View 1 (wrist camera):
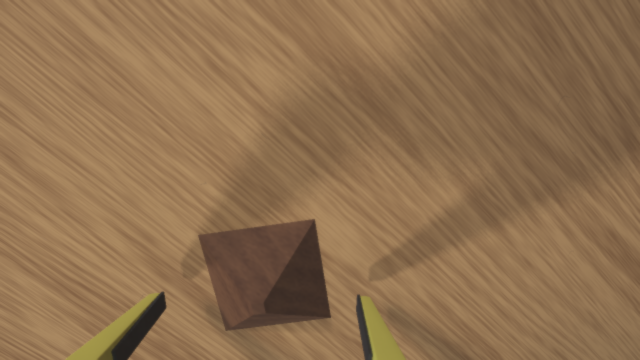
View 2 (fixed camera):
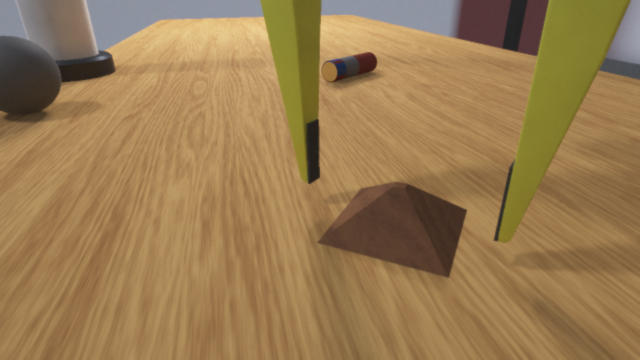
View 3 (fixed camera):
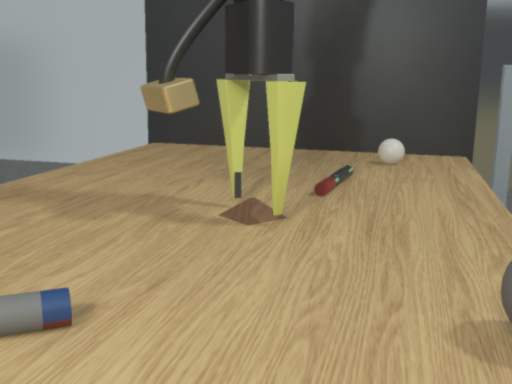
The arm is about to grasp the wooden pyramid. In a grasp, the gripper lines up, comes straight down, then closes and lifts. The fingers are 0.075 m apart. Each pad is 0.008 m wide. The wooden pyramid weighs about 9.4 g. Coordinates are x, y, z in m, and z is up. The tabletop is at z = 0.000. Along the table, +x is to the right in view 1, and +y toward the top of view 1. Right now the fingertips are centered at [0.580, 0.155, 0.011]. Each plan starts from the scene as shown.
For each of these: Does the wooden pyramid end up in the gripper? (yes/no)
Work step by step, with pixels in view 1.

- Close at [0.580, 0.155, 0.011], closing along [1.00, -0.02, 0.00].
Open fingertips: [165, 299] and [356, 302]
Their height above the table: 0.011 m
Way in: clear.
The fingers overlap it by 0.008 m from their tips.
They meet a corner or a slope.
That's too steep for friction to hold.
Answer: no

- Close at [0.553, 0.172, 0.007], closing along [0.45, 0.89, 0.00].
Open fingertips: [160, 326] and [227, 172]
Their height above the table: 0.007 m
Way in: clear.
Between the pads: nothing. They close 0.004 m short of it.
Answer: no
